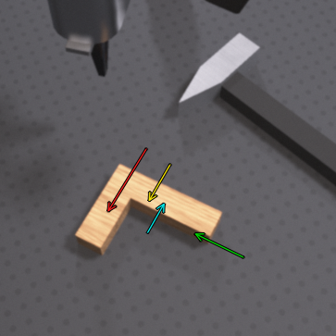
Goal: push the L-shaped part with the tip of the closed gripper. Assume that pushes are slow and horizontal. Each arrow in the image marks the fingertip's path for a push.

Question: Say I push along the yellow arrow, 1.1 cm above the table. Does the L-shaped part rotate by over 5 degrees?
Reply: No.
